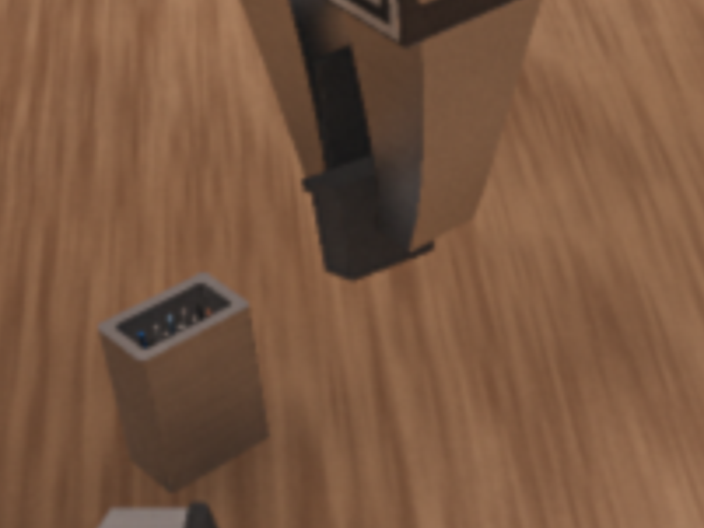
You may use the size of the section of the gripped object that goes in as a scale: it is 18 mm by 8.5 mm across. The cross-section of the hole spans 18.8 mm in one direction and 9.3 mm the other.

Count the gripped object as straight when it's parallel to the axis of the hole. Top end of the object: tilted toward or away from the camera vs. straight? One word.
away
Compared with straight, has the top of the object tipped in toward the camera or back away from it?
It has tipped 15.5 degrees back away from the camera.
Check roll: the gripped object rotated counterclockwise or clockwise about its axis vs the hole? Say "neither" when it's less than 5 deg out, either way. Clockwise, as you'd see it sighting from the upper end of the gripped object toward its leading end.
neither
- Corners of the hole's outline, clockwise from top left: (112, 326), (201, 280), (234, 304), (144, 351)
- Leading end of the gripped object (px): (380, 261)
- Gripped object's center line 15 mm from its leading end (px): (366, 173)
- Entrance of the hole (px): (173, 315)
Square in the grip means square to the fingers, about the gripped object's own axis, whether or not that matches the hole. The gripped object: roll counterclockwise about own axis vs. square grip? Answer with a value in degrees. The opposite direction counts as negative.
-0.6
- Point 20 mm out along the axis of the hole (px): (153, 214)
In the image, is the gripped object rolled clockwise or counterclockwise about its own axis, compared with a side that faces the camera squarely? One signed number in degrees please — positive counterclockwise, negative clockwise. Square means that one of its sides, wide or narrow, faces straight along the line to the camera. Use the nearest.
34.3
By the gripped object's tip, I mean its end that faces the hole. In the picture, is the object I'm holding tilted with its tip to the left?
No
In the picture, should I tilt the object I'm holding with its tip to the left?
Yes
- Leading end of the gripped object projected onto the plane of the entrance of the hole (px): (383, 306)
